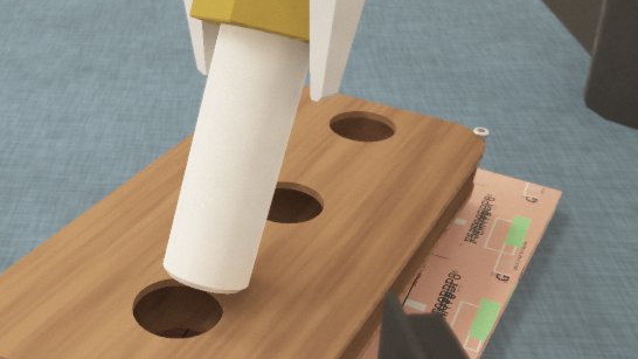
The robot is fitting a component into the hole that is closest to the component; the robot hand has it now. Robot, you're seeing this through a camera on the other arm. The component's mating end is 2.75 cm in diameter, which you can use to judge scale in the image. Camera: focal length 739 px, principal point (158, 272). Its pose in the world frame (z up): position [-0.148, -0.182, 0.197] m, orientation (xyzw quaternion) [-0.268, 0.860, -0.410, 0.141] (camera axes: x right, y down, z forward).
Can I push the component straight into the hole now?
No. Swing the component's top 13.4 deg left and 22.5 deg to the near side, pivoting on its bottom. Shift the component 8.2 mm left and 7.2 mm to the near side. Then push it straight in.
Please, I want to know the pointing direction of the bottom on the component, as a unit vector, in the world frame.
[-0.01, 0.44, -0.90]
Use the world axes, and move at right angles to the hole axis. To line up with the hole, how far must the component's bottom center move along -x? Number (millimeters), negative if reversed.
-3.0
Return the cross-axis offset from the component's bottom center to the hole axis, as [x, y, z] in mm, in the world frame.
[3.0, 10.5, 0.0]
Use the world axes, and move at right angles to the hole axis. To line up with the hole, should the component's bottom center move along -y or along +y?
+y
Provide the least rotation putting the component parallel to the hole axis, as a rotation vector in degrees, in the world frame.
[-26, -1, 0]
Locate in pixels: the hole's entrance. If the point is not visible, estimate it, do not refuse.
(177, 307)
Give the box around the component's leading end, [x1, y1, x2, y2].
[168, 266, 240, 293]
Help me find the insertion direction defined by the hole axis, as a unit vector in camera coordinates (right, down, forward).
[0.02, 0.78, 0.62]
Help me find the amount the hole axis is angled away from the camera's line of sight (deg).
48.7 deg
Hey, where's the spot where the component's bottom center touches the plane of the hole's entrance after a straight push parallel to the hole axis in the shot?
(203, 292)
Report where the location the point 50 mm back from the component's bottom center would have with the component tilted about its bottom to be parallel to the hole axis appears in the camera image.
(206, 137)
